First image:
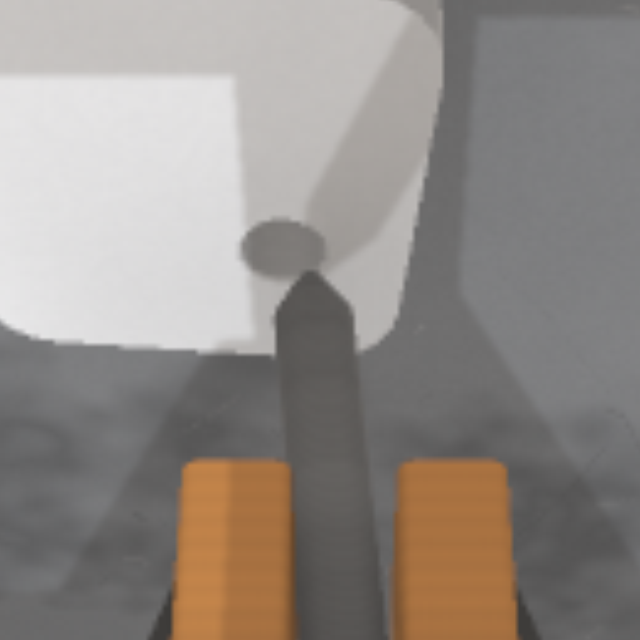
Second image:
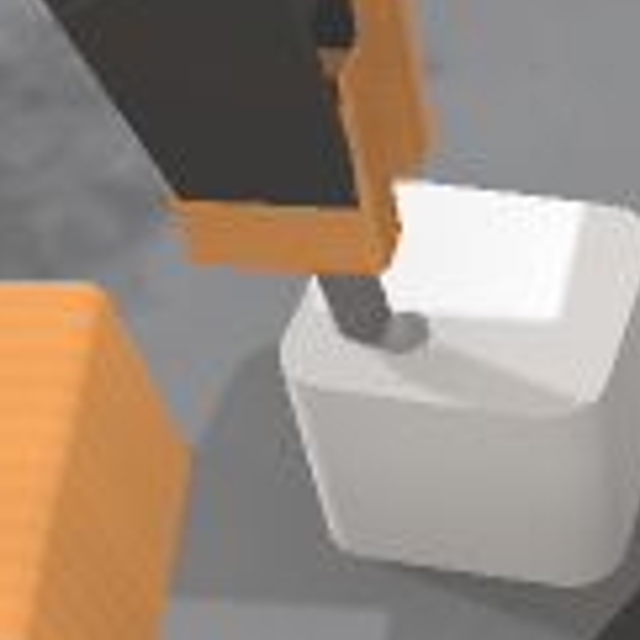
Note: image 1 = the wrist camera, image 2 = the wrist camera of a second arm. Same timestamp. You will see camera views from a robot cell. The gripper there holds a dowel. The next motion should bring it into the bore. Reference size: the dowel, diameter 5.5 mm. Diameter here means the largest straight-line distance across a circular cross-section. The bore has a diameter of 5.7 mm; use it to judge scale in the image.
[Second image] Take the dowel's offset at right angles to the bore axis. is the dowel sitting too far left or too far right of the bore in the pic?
too far left
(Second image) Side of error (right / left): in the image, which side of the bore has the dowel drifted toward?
Left
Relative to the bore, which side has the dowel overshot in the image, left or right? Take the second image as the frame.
Left
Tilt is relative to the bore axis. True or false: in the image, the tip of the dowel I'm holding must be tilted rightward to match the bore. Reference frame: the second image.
False
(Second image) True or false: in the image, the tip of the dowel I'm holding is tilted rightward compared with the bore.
True
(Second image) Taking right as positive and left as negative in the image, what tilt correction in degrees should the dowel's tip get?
-6°
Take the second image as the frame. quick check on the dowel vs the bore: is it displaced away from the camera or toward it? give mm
toward the camera, 0.8 mm
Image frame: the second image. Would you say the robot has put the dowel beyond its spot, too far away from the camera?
No
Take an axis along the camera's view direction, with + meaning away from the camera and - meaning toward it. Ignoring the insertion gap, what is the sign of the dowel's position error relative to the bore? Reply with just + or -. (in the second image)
-
